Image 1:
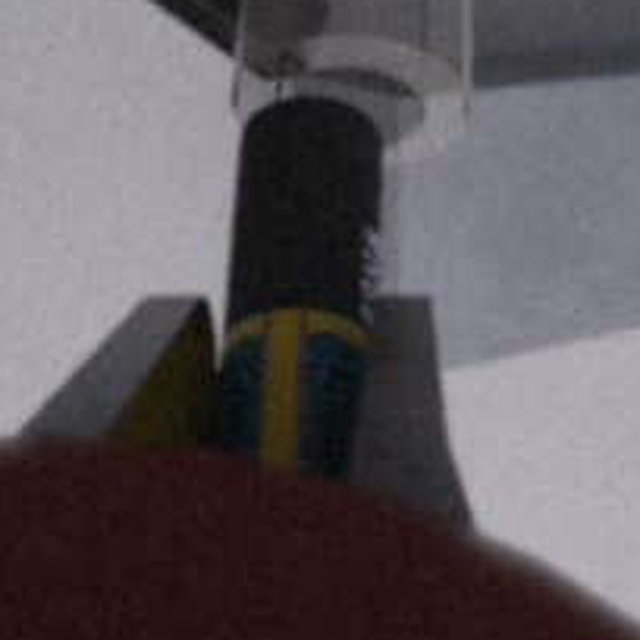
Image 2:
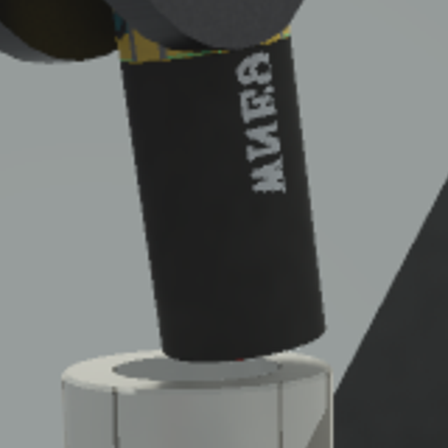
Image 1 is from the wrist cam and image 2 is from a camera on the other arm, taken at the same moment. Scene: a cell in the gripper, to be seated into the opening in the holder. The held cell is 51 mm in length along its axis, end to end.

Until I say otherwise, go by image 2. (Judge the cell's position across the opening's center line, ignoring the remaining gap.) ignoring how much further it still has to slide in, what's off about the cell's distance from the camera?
it's too close
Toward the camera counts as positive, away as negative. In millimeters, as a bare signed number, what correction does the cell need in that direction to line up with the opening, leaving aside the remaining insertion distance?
-1.3
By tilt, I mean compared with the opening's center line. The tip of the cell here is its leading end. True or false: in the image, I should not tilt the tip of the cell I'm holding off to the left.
False
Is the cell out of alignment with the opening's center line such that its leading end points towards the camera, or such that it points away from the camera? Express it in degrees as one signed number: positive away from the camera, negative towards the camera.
4.6
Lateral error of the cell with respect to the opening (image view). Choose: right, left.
Right
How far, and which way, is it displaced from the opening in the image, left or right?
4.2 mm right
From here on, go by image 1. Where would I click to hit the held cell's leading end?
(311, 141)
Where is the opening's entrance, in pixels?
(349, 110)
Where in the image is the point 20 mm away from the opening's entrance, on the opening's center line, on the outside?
(340, 289)
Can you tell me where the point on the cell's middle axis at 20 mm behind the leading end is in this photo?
(302, 305)
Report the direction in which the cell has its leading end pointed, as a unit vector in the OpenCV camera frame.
[0.00, -0.81, 0.59]
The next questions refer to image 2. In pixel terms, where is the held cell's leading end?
(244, 343)
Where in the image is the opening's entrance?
(196, 367)
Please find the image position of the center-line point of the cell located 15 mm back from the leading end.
(221, 171)
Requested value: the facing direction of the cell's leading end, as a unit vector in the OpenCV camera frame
[0.15, 0.95, 0.28]
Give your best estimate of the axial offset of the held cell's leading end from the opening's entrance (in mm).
2.3
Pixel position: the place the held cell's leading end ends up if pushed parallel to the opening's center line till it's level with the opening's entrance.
(244, 368)
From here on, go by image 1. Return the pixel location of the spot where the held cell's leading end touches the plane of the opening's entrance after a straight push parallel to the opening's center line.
(312, 122)
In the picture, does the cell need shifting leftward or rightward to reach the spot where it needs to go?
It needs shifting rightward.
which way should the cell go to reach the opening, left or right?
right
